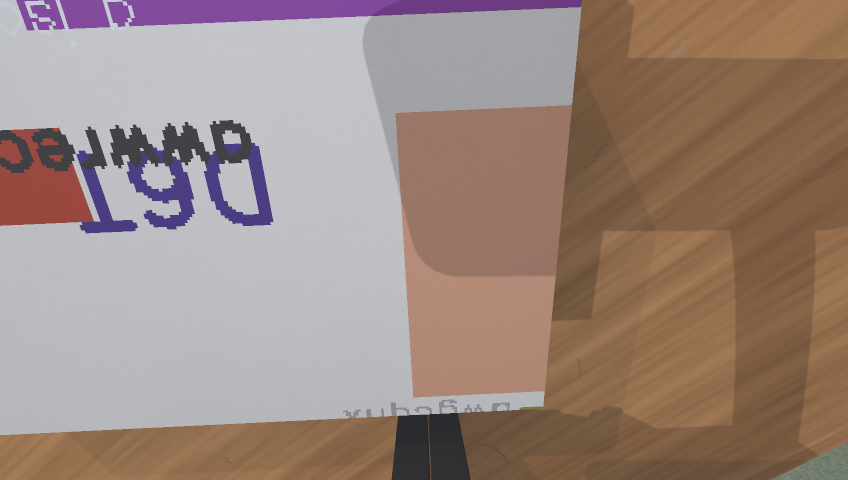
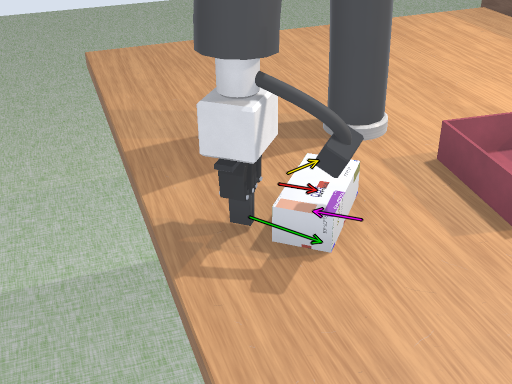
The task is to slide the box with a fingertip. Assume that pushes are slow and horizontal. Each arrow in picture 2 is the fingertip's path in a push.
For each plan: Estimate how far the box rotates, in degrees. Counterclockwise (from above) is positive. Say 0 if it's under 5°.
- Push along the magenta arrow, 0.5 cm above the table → 0
